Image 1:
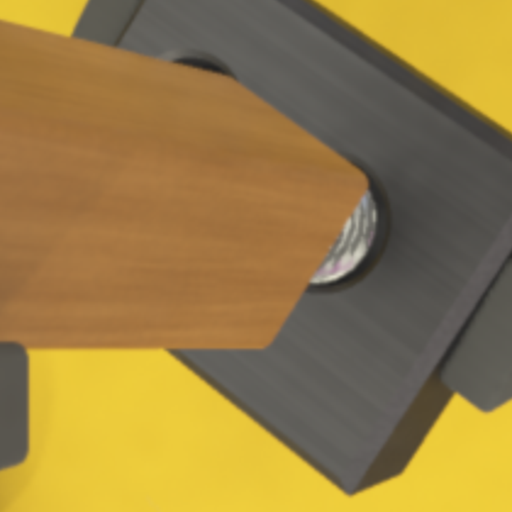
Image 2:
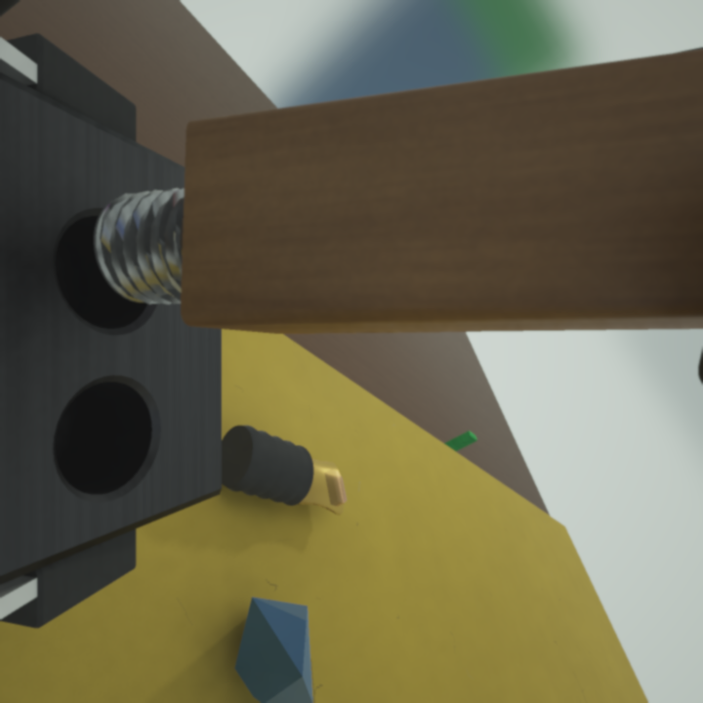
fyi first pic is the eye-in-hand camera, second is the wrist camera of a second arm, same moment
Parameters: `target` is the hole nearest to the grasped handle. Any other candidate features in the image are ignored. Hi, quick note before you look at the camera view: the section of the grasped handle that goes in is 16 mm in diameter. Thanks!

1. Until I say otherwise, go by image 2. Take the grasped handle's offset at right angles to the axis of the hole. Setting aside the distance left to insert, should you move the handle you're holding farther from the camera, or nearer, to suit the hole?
Farther
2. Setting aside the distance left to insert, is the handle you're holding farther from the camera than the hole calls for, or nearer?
Nearer
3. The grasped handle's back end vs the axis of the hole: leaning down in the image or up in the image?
down
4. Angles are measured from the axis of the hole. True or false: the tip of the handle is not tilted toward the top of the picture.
False
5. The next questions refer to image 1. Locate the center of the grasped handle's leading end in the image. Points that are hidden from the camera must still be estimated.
(322, 220)
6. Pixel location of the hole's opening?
(322, 221)
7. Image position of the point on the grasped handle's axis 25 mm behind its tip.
(212, 206)
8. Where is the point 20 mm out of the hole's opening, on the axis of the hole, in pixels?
(249, 211)
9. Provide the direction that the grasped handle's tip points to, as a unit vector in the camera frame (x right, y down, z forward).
[0.28, 0.07, 0.96]
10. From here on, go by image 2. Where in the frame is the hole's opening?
(113, 272)
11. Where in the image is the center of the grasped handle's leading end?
(136, 250)
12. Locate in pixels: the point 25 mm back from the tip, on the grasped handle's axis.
(283, 241)
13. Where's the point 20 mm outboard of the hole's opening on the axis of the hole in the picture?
(215, 262)
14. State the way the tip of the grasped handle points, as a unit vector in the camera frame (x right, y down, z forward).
[-0.92, -0.04, 0.39]
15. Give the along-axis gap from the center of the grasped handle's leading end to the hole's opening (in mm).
6.5
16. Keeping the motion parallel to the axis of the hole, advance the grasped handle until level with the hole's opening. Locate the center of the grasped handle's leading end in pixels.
(105, 254)
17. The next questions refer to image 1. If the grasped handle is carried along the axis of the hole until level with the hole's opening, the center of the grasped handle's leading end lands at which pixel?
(343, 223)
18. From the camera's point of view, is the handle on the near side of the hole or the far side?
The near side.
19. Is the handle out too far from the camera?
No
